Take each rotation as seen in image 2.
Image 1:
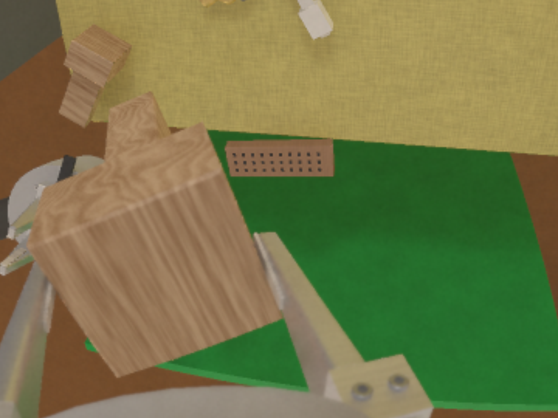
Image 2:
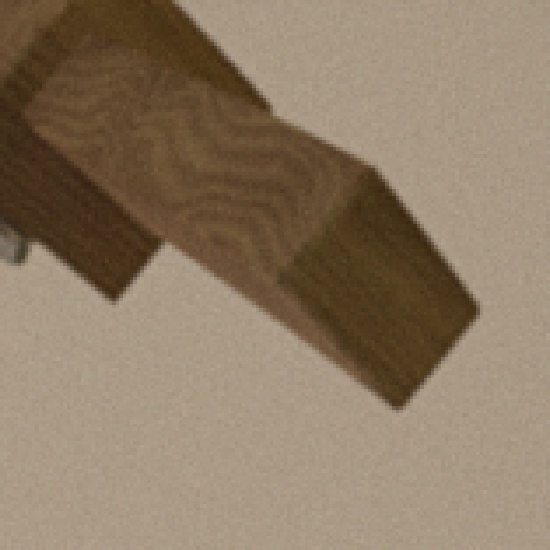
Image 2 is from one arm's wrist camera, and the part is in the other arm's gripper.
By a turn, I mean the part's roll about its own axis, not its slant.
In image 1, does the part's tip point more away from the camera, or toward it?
Away
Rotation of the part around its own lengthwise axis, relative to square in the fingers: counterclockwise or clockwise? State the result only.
Clockwise
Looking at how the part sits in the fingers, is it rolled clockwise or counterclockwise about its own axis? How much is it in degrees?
Clockwise, 19°
